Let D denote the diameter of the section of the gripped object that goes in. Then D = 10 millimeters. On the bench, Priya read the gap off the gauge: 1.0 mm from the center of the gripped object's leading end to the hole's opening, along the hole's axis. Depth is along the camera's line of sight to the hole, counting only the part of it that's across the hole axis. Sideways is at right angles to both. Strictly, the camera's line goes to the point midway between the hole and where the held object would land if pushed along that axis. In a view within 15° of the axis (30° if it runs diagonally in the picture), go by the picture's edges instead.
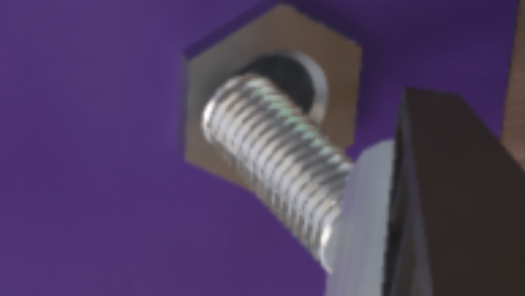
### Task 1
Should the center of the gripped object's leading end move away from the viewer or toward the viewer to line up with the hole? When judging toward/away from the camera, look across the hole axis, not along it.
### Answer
away
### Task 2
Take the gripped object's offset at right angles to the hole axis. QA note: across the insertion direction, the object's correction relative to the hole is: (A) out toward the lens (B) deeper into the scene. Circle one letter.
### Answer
B
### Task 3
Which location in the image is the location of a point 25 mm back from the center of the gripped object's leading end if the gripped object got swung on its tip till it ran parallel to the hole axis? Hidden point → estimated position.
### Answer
(331, 207)
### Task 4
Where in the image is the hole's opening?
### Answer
(274, 103)
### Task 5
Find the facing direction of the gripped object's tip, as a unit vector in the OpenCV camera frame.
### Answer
[-0.54, -0.51, 0.67]
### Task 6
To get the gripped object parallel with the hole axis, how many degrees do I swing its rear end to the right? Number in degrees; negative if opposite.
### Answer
0
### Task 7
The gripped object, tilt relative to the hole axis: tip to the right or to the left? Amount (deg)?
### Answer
0°
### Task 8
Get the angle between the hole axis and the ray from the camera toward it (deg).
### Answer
32°
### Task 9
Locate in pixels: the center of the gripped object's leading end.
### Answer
(240, 111)
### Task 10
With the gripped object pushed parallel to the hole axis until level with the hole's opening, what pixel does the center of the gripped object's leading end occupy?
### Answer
(237, 107)
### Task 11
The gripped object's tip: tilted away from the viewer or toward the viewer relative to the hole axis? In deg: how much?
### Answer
toward, 12°
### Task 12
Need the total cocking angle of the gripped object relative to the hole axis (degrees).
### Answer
12°
